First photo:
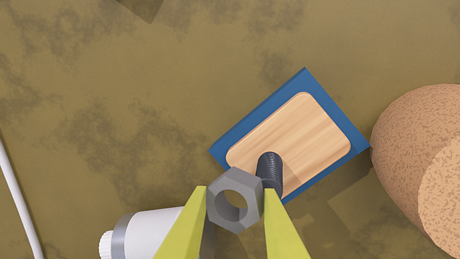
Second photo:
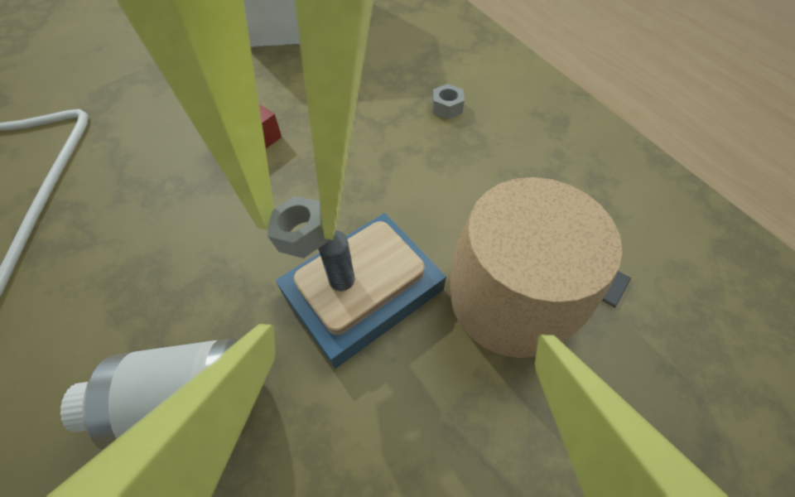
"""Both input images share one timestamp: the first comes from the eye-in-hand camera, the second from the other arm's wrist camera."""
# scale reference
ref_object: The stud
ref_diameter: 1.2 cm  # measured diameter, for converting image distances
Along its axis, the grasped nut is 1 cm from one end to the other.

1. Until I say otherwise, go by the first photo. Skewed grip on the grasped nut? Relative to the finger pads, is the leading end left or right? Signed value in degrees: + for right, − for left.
17

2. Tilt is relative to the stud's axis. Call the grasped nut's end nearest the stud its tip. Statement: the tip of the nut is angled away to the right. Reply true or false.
true

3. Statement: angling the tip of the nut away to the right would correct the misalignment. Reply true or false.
false

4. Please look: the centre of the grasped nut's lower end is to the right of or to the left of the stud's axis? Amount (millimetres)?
Left, 10 mm

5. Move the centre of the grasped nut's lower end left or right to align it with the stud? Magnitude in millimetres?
Right, 10 mm
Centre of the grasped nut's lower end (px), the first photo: (239, 193)
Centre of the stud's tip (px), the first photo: (267, 192)
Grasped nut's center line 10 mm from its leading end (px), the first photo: (230, 205)
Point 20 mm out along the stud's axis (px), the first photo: (264, 222)
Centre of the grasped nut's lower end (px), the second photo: (303, 235)
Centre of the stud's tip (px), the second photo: (332, 241)
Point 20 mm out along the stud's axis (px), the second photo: (324, 209)
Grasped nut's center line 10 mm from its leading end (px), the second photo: (294, 218)
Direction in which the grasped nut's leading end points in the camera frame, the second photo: [0.17, 0.57, 0.80]
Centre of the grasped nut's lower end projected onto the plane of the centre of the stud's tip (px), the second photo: (305, 239)
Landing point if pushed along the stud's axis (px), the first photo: (240, 189)

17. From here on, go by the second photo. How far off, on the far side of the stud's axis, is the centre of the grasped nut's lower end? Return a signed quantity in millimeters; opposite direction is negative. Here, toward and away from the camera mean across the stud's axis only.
5

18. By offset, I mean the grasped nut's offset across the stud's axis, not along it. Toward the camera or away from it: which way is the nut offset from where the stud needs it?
Away

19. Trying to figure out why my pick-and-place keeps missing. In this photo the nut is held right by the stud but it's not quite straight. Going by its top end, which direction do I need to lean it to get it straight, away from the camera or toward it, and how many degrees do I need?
Toward the camera, 5°

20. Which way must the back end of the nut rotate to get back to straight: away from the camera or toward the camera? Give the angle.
Toward the camera, 5°

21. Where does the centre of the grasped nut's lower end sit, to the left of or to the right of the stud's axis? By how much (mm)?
Left, 10 mm

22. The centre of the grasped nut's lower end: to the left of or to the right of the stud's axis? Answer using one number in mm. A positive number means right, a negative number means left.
-10
